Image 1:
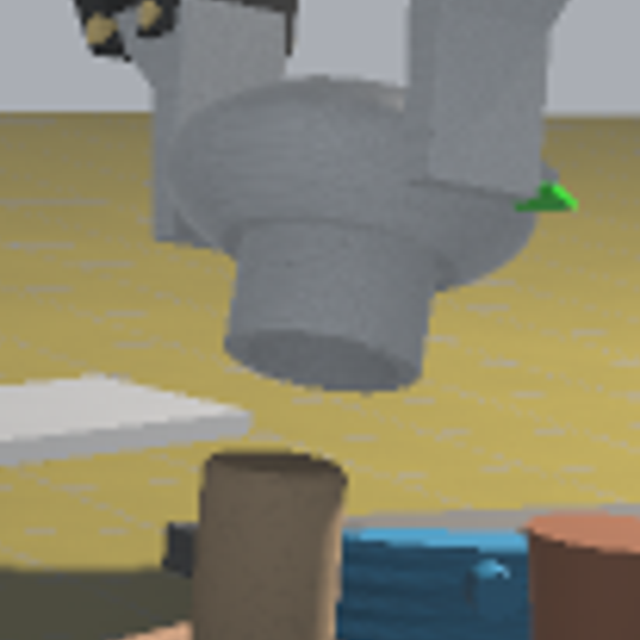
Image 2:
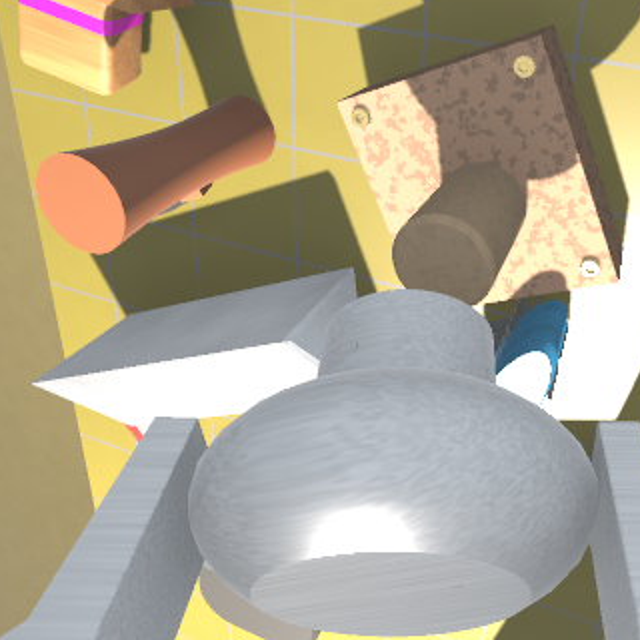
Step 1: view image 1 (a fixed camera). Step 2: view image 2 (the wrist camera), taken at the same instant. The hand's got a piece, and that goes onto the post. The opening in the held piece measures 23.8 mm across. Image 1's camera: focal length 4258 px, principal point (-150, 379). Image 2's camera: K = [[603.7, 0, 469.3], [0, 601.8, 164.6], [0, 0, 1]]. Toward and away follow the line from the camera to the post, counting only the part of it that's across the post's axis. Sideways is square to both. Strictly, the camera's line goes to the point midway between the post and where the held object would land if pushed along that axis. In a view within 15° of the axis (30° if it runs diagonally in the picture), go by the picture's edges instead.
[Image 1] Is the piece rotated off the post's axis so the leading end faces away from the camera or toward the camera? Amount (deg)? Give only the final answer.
26° toward
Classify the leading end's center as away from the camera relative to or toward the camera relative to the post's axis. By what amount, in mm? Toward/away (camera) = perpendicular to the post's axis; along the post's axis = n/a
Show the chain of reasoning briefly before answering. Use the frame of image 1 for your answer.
Image 1: leading end at (321, 361), post at (275, 461)
Image 2: leading end at (409, 340), post at (439, 266)
Let g be the gap along the axis, d the offset away from image 1's camera, and s the offset to the right in image 1
s ≈ 5.7 mm
In image 1 it looks 15.7 mm out along the axis: 0.98 g + 0.18 d = 15.7
In image 2 it looks 3.1 mm across the axis (right is positive): 0.99 d - 0.13 s = 3.1
Solving: g = 15.3 mm, d = 3.9 mm
=> 3.9 mm away
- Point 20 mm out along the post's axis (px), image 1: (285, 331)
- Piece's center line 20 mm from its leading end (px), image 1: (342, 238)
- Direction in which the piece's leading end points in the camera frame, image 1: [-0.19, 0.95, -0.26]
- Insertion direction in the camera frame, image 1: [-0.06, 0.98, 0.17]
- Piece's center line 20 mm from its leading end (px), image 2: (402, 451)
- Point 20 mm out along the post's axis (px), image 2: (400, 324)
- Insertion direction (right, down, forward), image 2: [0.29, -0.33, 0.90]
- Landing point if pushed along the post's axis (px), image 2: (438, 296)
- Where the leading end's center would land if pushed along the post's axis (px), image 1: (313, 460)
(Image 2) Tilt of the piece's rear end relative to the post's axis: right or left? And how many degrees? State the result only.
25° right
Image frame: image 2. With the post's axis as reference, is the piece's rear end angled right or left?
Right
